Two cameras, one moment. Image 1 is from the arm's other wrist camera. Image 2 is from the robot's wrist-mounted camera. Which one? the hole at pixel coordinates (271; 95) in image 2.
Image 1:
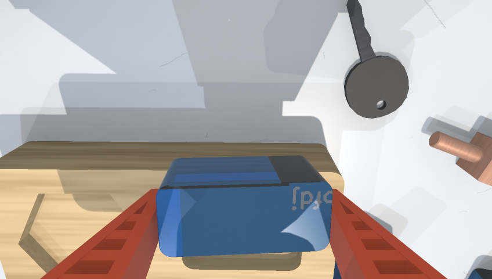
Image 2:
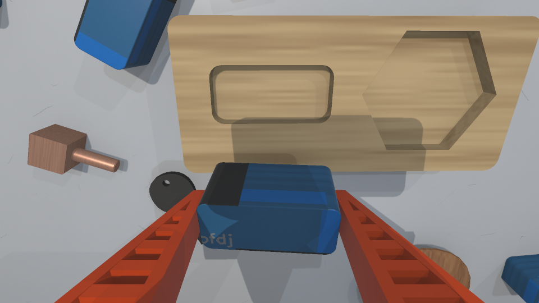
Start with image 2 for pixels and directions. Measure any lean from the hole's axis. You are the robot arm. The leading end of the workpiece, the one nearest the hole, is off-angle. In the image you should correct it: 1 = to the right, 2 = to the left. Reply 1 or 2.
2
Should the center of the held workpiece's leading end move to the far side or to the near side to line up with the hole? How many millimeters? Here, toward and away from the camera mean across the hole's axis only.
near side, 34.2 mm
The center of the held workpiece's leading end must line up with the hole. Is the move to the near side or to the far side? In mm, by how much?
near side, 34.2 mm
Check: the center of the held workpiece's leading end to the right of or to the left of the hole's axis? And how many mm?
left, 3.1 mm
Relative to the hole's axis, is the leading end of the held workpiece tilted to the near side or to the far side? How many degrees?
near side, 8°
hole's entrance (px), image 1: (241, 247)
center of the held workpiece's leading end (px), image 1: (240, 185)
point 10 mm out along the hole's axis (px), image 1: (240, 264)
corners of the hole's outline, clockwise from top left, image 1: (179, 222), (304, 223), (300, 271), (183, 269)
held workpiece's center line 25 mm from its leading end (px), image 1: (245, 219)
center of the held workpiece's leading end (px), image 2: (272, 184)
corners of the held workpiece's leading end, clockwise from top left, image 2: (214, 161), (331, 165), (326, 206), (219, 201)
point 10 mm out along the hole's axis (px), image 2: (272, 100)
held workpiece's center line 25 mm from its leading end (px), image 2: (267, 229)
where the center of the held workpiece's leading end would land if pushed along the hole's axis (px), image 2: (271, 172)
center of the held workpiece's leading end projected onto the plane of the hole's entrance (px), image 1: (241, 170)
